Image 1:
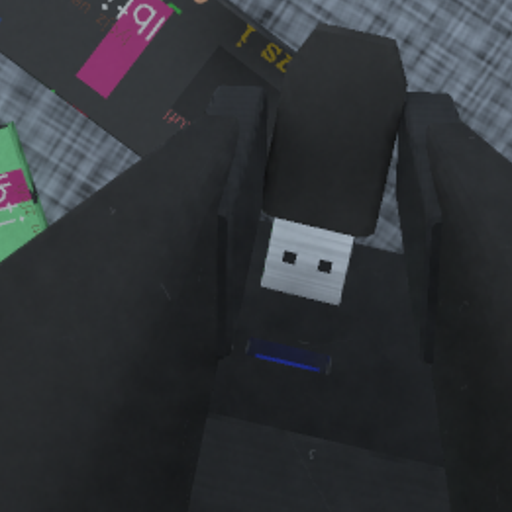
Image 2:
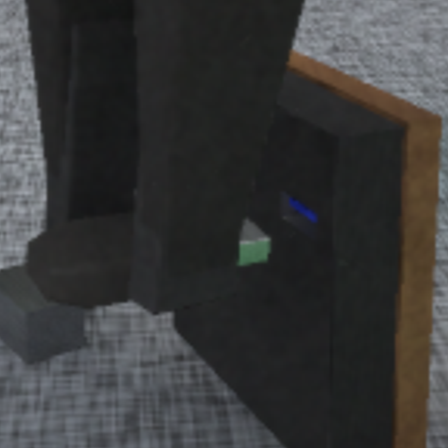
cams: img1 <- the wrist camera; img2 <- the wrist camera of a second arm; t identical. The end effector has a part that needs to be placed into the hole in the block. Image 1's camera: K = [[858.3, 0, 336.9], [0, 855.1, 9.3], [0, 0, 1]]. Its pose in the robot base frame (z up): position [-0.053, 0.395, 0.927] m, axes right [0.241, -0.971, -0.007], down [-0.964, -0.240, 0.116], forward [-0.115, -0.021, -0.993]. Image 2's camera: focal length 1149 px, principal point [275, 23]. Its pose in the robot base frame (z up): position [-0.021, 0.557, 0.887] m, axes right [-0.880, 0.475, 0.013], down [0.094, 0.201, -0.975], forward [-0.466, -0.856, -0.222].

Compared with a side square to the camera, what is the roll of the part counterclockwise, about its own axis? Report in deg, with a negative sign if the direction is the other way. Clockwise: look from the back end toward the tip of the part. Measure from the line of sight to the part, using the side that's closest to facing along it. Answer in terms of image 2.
-30.4
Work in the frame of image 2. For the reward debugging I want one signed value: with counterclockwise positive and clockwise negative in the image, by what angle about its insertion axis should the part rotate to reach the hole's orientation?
5.4°
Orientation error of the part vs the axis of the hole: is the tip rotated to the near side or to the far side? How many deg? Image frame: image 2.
Far side, 3.4 deg
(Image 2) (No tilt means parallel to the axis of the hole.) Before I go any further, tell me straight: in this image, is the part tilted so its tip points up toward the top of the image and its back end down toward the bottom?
No
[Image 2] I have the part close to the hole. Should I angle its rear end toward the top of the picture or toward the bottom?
Bottom
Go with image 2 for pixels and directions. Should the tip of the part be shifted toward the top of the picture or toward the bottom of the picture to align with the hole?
Up
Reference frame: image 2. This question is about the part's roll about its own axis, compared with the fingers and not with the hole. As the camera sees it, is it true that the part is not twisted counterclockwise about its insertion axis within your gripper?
Yes
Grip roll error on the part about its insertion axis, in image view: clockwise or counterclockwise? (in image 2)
clockwise
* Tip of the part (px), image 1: [301, 290]
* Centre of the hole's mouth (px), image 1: [289, 355]
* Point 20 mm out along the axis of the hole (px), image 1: [321, 229]
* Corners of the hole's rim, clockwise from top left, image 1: [249, 336], [331, 356], [330, 374], [245, 354]
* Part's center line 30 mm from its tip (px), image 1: [342, 99]
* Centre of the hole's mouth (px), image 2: [298, 215]
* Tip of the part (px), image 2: [253, 234]
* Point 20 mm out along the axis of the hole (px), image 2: [198, 235]
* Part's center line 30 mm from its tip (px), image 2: [95, 261]
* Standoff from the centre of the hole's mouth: 9 mm
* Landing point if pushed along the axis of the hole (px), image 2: [299, 225]
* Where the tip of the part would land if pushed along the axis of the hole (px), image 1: [287, 348]
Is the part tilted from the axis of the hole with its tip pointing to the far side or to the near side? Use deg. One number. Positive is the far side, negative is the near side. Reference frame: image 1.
3.2
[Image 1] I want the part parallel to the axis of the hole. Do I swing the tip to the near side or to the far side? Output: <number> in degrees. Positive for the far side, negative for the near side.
-3.2
